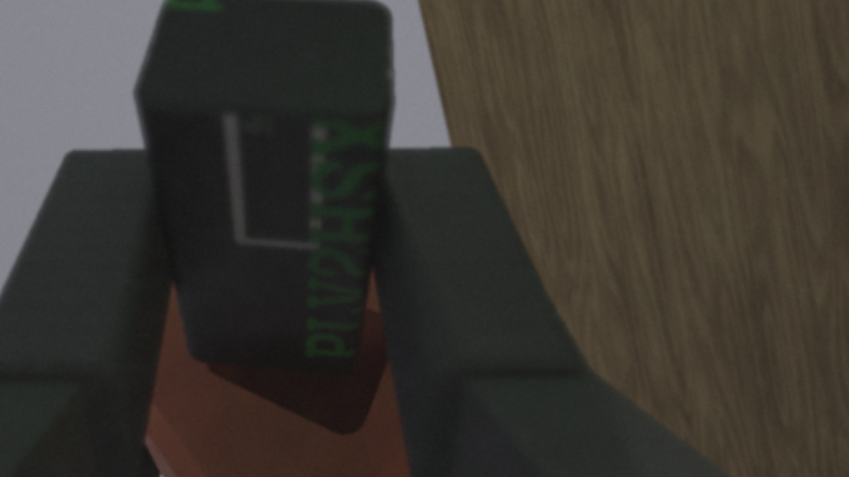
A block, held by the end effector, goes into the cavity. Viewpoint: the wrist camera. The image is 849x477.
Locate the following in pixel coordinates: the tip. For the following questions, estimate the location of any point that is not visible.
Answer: [276, 311]
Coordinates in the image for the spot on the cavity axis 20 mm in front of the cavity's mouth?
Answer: [287, 252]
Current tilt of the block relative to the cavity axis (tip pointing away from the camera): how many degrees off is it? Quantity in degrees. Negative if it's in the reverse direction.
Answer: 3
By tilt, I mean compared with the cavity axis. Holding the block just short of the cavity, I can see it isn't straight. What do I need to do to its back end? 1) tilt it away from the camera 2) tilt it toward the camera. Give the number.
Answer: 1
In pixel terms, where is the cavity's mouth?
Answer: [300, 343]
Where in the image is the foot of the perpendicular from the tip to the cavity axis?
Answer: [297, 319]
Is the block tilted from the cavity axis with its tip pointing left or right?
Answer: left
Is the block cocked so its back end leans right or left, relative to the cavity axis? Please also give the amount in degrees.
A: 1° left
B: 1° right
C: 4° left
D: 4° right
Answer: D
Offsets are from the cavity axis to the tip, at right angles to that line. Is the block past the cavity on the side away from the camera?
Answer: Yes
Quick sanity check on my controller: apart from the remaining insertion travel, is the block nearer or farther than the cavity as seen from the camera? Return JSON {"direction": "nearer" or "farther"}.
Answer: {"direction": "farther"}
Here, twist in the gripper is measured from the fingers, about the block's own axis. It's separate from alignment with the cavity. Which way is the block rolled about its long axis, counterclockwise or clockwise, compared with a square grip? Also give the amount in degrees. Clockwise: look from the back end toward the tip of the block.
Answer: 6° clockwise
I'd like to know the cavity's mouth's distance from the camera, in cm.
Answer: 9.9 cm
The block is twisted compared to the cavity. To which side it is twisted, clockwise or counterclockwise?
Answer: Counterclockwise
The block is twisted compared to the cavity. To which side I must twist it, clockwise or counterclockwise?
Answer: Clockwise
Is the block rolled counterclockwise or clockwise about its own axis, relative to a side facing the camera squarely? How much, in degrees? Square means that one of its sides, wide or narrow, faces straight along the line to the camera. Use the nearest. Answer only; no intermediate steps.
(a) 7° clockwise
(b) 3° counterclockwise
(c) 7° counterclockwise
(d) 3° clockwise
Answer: a
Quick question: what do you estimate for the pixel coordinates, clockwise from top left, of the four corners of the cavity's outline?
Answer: [254, 262], [403, 322], [357, 443], [196, 366]
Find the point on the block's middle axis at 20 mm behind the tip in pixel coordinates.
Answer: [274, 216]
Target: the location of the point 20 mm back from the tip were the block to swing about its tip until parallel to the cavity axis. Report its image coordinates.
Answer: [258, 210]
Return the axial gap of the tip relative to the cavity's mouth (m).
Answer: 0.0060
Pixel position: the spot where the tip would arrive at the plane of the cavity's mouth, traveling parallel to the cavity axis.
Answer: [281, 335]
